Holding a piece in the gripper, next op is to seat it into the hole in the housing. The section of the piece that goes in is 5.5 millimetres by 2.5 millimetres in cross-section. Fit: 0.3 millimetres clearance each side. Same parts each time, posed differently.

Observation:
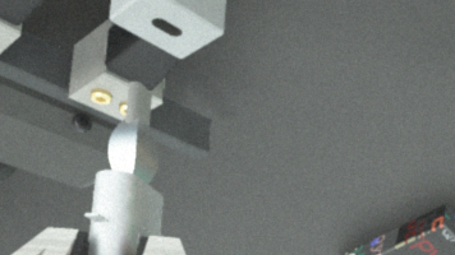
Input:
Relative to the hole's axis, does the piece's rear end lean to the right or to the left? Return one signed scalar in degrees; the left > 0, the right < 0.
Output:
0
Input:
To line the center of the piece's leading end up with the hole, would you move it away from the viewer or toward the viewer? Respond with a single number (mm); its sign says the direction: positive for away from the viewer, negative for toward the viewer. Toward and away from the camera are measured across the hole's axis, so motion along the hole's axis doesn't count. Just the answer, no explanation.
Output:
-1.4
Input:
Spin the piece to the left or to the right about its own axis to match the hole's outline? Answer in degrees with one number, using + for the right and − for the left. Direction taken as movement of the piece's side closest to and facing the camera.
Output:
-27
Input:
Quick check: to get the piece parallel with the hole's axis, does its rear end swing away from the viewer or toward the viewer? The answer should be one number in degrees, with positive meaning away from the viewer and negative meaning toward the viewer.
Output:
0
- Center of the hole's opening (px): [167, 27]
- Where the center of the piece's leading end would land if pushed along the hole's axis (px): [146, 28]
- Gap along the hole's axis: 12.0 mm

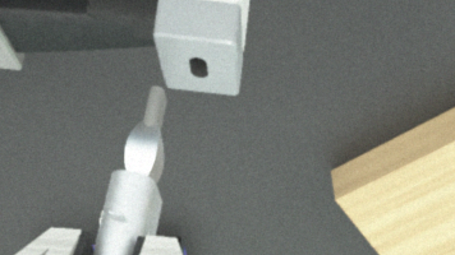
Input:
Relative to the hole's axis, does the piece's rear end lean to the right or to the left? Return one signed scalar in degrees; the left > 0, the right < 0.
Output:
4
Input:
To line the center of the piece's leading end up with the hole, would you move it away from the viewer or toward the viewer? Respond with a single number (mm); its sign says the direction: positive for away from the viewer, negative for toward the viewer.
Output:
-8.2
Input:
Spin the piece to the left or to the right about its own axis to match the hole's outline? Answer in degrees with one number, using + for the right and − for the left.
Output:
0
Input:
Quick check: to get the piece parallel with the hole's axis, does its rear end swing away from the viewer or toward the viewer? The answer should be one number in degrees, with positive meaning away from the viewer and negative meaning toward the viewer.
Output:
1
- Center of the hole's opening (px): [198, 67]
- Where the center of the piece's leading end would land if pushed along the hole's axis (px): [160, 85]
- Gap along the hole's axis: 1.8 mm

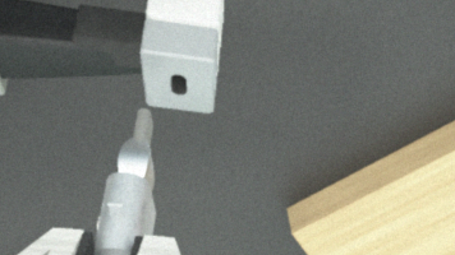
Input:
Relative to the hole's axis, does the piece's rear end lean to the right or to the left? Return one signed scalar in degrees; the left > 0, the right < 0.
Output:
1
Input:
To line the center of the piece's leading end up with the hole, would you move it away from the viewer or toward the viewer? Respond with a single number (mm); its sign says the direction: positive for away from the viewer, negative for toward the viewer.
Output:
-4.0
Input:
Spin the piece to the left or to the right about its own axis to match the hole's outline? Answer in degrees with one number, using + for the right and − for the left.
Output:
4
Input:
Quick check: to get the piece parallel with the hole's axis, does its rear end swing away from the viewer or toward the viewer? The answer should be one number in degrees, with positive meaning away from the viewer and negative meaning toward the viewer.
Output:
8
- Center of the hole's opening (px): [178, 85]
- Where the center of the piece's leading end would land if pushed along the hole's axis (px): [149, 92]
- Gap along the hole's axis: 5.9 mm

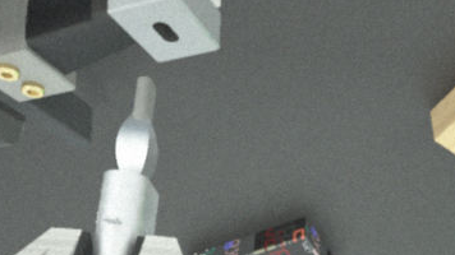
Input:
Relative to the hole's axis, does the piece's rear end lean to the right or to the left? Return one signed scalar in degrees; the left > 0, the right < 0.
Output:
5
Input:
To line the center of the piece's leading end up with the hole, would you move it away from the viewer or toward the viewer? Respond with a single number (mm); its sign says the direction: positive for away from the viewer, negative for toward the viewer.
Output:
-2.6
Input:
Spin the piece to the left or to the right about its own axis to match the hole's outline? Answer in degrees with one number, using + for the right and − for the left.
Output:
-20
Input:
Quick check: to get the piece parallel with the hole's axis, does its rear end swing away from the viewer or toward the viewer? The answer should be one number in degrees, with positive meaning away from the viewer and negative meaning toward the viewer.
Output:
-4
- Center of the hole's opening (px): [166, 32]
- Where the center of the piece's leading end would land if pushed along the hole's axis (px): [149, 38]
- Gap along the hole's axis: 8.5 mm
